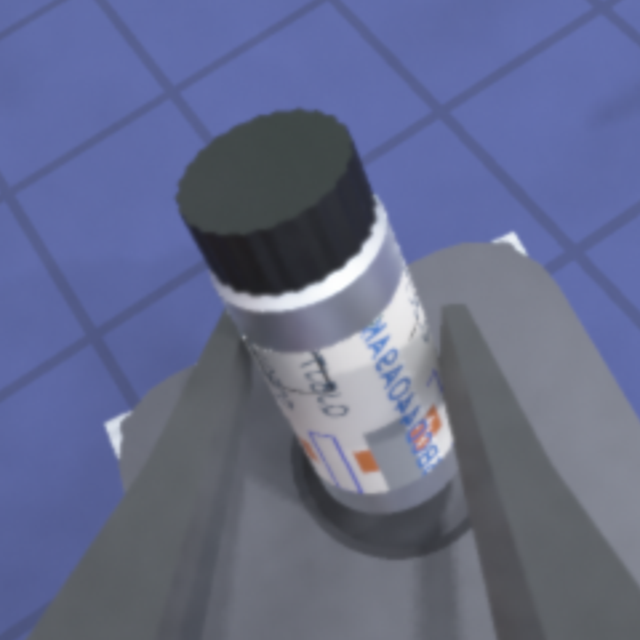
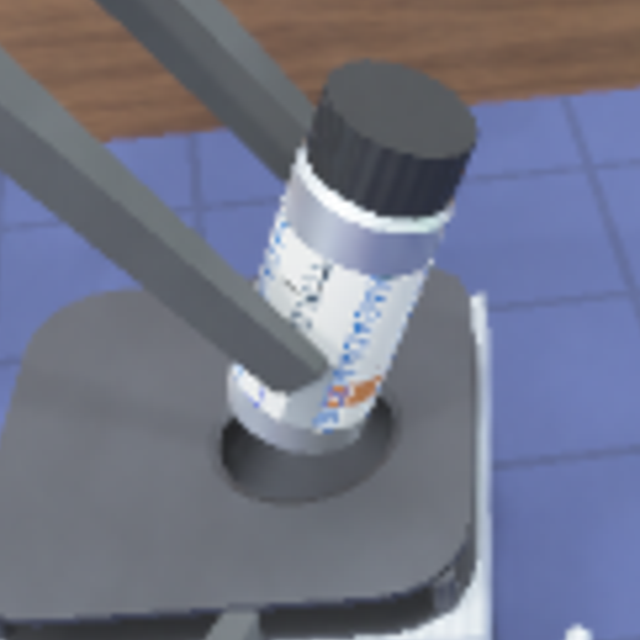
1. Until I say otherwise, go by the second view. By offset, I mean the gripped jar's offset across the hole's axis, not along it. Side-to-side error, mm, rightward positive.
-1 mm
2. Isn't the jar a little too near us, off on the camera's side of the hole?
No
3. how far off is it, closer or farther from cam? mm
farther, 1 mm
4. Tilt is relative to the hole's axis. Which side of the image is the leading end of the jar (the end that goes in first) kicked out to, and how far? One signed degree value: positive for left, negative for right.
26°
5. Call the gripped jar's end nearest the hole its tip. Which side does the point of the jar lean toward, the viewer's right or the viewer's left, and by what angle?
The viewer's left, 26°
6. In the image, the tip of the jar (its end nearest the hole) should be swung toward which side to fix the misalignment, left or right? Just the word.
right
